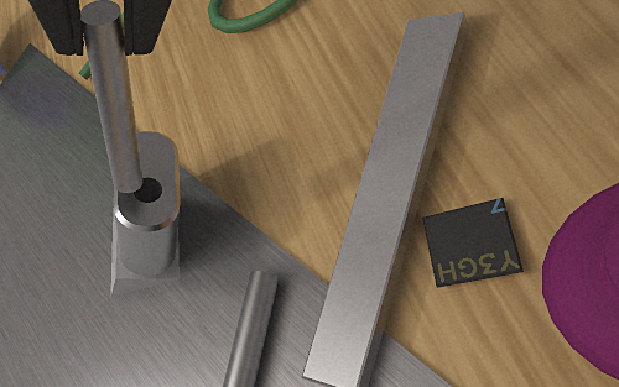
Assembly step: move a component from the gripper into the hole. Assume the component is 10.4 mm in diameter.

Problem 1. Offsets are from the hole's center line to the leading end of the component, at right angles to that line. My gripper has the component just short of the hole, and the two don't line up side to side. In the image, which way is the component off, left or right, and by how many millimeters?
Left, 6.7 mm

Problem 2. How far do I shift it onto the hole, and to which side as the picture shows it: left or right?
6.7 mm to the right

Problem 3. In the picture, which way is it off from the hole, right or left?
left

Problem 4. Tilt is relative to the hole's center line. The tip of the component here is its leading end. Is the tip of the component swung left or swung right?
It's swung right.

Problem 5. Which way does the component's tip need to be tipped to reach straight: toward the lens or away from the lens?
Away from the lens, by 8°.

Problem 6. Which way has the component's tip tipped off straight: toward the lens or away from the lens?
Toward the lens, by 8°.

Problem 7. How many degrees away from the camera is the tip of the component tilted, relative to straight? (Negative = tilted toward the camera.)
-8°
